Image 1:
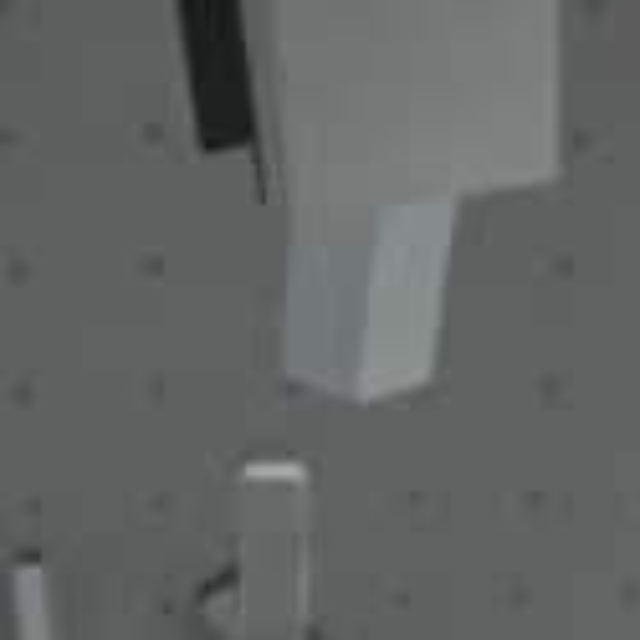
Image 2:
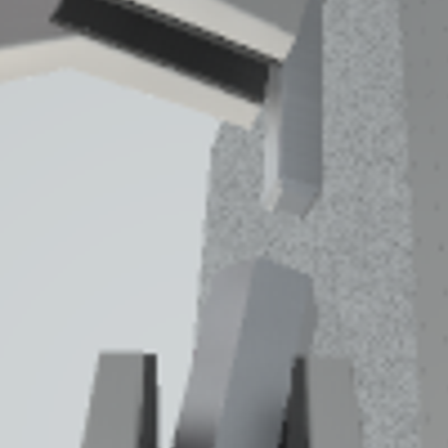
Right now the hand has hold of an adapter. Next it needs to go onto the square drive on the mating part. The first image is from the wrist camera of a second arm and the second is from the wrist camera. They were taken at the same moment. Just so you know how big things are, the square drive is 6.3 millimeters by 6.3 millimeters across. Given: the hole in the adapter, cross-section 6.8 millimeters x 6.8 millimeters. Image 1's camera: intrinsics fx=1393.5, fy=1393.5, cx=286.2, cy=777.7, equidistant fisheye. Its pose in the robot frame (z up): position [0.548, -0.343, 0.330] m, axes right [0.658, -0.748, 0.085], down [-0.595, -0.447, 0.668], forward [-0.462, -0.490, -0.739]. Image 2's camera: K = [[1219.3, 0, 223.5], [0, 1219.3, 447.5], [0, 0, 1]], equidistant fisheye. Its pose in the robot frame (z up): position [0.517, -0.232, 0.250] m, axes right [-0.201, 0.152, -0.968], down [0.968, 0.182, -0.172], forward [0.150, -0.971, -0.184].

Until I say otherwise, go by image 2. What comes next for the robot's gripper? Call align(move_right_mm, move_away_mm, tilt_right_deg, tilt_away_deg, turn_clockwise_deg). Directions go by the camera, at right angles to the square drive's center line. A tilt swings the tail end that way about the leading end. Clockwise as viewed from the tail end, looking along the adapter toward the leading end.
align(3.0, -6.4, 8, 0, 0)
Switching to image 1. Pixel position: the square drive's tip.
[272, 451]
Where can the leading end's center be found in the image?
[353, 359]
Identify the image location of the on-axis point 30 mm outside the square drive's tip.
[274, 135]
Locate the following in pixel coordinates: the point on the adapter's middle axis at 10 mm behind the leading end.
[364, 260]
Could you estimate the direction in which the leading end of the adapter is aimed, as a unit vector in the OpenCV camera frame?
[-0.06, 0.65, 0.75]
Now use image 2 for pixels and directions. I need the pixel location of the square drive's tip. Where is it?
[292, 203]
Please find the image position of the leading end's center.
[267, 290]
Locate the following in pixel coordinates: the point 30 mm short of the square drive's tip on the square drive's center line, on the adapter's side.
[287, 392]
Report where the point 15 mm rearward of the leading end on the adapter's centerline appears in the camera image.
[247, 384]
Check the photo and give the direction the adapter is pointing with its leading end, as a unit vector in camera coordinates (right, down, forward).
[0.18, -0.84, 0.51]
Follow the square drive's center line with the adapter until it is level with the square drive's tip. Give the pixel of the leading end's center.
[269, 234]
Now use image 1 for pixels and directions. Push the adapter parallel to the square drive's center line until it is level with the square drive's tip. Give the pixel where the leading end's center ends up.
[349, 455]
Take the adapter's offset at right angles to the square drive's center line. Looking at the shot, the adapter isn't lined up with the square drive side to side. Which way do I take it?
Left
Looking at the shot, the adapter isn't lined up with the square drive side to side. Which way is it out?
Right
